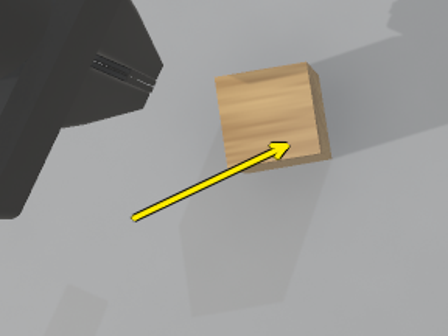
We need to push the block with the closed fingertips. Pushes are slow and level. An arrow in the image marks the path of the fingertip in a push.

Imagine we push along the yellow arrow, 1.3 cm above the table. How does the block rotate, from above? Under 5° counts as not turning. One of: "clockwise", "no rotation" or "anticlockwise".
anticlockwise
